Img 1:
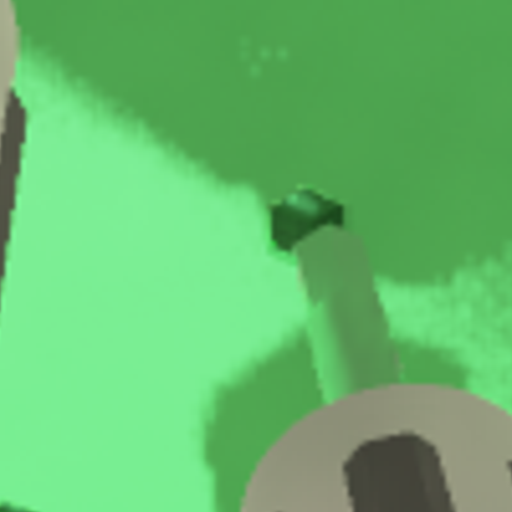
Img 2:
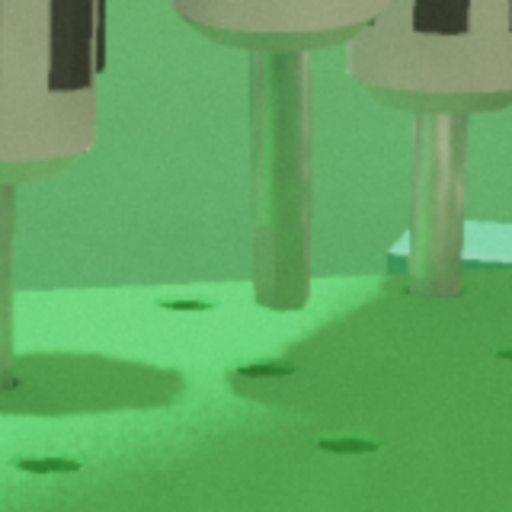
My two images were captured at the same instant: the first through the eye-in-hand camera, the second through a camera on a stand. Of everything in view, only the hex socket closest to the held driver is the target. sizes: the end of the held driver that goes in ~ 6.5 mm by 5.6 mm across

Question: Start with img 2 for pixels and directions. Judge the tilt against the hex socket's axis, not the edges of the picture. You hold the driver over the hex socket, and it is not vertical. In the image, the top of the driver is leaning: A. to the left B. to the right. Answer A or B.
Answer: A
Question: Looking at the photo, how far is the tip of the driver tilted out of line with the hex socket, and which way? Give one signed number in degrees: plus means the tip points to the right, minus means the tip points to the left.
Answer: 2°
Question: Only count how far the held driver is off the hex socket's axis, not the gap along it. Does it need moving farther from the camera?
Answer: Yes.
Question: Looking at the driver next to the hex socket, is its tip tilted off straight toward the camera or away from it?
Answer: Its tip is tilted off away from the camera.
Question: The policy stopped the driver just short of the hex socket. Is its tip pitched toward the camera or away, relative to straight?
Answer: Its tip is pitched away from the camera.
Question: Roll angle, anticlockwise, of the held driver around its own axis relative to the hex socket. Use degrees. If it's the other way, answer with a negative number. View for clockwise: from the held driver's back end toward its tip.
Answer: 0
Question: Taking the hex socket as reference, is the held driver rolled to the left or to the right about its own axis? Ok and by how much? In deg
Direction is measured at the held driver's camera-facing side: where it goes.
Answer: 0°
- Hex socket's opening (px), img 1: x=307, y=229
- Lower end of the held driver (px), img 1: x=328, y=254
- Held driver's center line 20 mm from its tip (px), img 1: x=366, y=397
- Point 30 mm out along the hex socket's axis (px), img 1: x=317, y=421
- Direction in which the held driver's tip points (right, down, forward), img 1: [-0.20, -0.71, 0.68]
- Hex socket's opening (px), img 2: x=261, y=367
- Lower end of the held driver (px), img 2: x=282, y=303
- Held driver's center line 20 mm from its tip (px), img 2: x=280, y=127
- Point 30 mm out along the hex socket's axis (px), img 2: x=268, y=96
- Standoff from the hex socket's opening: 0.0075 m
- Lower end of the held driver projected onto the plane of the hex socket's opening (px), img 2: x=280, y=370
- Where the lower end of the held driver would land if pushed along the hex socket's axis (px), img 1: x=326, y=210
